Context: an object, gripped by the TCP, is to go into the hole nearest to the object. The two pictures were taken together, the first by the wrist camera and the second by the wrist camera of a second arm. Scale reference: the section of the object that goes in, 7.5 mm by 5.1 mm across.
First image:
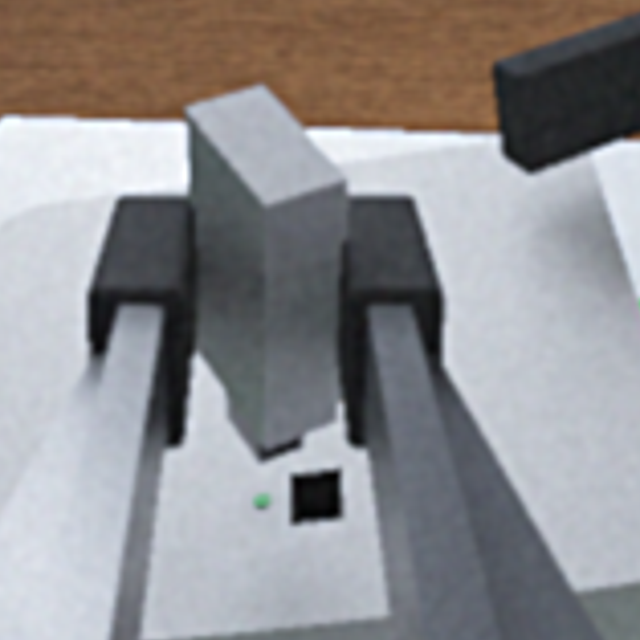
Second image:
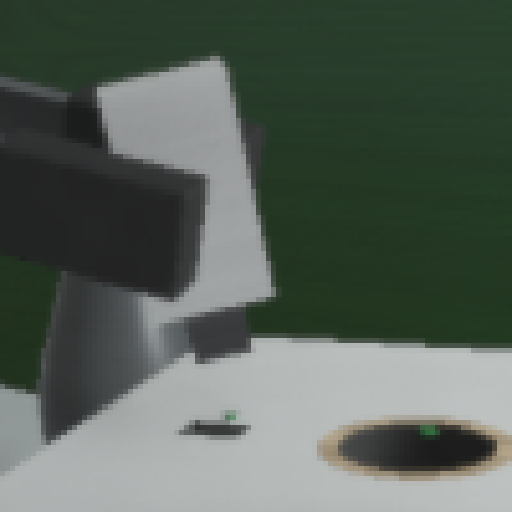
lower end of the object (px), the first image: (264, 434)
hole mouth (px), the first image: (316, 496)
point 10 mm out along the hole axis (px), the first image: (301, 425)
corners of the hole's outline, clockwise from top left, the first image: (289, 473), (342, 467), (344, 519), (288, 526)
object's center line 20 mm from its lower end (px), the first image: (264, 286)
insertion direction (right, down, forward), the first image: [0.16, 0.86, 0.48]
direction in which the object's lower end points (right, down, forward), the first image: [-0.01, 0.81, 0.58]
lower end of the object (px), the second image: (222, 351)
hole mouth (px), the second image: (214, 429)
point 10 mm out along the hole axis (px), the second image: (211, 354)
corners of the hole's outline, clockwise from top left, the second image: (176, 433), (194, 420), (252, 425), (236, 439)
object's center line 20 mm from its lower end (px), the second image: (189, 206)
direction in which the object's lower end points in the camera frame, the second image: [0.22, 0.92, 0.33]
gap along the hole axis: 9.4 mm
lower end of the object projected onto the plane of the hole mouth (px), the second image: (225, 420)
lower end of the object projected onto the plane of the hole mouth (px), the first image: (280, 500)
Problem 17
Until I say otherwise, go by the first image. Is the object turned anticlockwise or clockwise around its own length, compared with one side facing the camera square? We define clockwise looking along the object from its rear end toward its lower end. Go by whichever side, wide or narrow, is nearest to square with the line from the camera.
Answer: anticlockwise
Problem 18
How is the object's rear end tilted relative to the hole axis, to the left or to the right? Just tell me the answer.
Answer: right
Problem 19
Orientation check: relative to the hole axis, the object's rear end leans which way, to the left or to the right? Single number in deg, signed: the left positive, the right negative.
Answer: -9
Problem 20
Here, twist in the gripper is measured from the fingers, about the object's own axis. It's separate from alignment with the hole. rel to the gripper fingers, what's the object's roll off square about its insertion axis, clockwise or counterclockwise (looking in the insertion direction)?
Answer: counterclockwise
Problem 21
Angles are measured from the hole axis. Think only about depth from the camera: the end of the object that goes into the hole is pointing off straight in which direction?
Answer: Away from the camera
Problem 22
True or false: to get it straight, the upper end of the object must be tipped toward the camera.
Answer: False
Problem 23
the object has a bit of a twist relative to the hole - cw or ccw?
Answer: ccw
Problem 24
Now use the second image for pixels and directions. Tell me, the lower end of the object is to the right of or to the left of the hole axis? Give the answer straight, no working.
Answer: right
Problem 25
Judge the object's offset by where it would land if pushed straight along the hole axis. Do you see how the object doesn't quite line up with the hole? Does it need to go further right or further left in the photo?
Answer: It needs to go further left.
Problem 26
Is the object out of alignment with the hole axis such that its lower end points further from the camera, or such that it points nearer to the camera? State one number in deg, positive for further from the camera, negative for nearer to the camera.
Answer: 7
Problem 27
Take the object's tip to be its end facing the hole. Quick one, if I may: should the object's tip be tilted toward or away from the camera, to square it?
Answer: Toward
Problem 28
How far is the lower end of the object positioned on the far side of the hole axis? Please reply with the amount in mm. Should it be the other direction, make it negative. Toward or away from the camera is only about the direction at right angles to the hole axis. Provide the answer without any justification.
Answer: 3.5
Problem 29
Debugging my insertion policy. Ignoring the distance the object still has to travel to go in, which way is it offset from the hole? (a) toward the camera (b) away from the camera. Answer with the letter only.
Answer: b
